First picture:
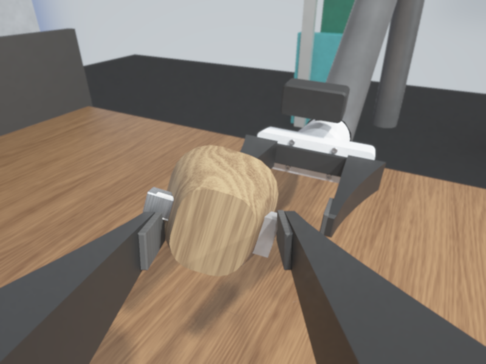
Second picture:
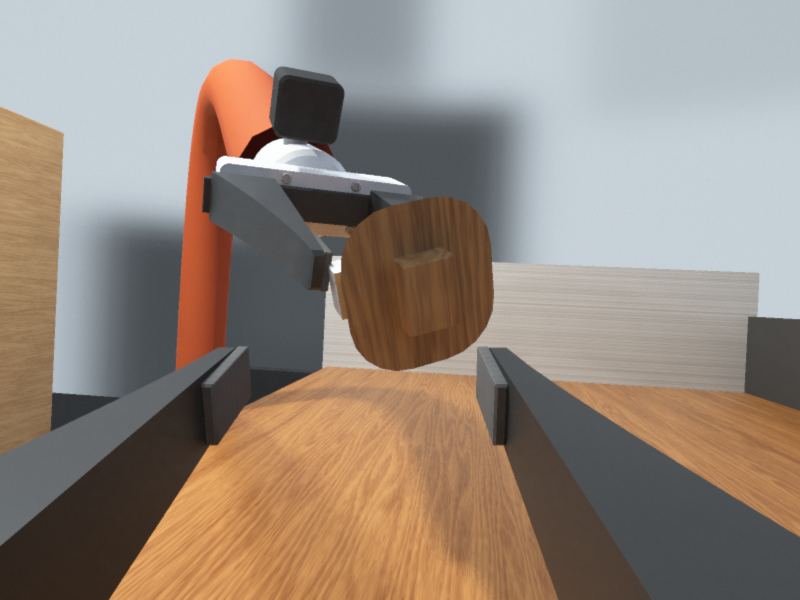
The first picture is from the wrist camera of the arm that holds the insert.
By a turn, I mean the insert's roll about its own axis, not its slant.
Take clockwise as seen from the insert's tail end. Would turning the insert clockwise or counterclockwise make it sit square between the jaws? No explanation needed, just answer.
counterclockwise
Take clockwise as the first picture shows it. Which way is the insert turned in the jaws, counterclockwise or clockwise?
clockwise
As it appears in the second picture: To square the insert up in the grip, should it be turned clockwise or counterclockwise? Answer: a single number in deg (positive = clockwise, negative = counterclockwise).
17.4
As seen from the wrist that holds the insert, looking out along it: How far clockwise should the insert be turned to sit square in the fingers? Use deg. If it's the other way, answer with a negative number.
-17.4
